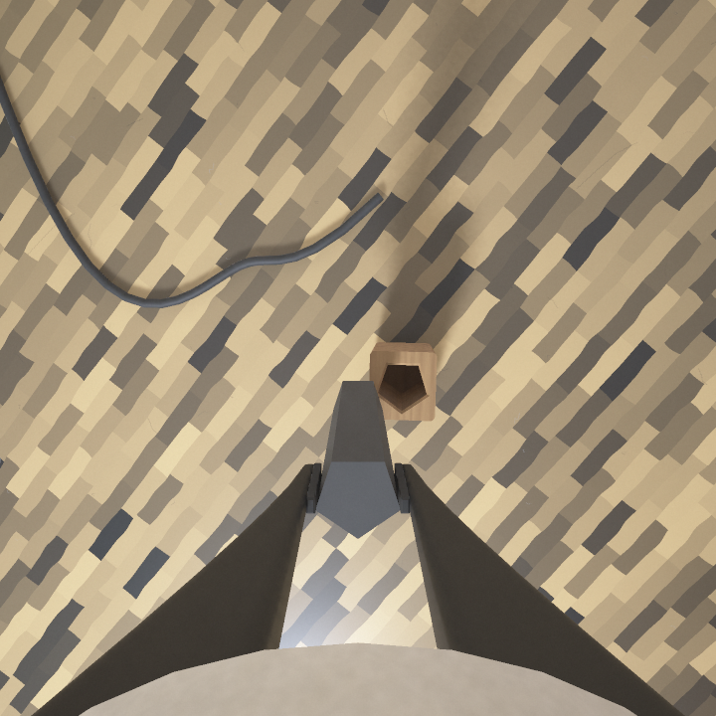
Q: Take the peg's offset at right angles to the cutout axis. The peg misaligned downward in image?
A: Yes

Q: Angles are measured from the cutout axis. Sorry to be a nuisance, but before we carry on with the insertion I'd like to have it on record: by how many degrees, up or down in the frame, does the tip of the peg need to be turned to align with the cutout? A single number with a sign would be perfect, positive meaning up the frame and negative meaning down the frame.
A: -3°

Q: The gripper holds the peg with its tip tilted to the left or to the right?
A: The tip is tilted to the left.

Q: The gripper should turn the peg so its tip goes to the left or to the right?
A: So the tip goes to the right.

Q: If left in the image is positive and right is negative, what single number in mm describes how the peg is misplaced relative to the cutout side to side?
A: +19.2 mm

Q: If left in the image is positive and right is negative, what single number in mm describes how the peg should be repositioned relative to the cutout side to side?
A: -19.2 mm
